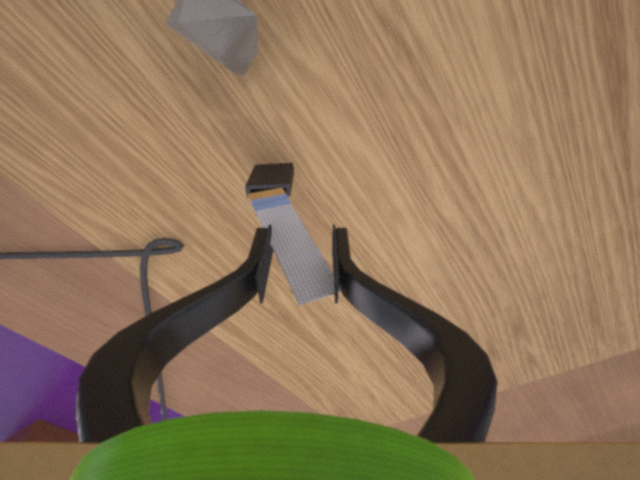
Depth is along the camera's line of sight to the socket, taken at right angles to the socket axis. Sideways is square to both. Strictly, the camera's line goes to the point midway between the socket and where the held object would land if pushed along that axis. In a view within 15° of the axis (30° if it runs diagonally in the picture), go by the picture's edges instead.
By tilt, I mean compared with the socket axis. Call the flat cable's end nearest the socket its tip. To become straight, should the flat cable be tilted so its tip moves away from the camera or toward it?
It should be tilted so its tip moves away from the camera.
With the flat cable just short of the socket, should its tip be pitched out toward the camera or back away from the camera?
Back away from the camera
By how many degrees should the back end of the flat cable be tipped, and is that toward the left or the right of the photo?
27°, toward the left.
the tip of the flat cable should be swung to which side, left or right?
right
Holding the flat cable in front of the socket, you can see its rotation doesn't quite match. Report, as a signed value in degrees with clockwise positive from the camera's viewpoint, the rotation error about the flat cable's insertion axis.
+5 degrees
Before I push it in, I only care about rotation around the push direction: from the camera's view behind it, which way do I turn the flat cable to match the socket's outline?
Counterclockwise
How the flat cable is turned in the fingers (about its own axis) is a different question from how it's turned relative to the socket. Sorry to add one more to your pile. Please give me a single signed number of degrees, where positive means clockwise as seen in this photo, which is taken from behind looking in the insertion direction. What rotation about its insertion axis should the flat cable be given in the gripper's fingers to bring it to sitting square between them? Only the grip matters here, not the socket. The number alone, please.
-5
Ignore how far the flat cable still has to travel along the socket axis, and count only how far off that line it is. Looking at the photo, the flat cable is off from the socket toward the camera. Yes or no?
Yes
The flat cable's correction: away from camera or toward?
Away from the camera.
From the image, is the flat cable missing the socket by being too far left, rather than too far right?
Yes
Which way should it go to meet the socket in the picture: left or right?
Right
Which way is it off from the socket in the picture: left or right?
Left
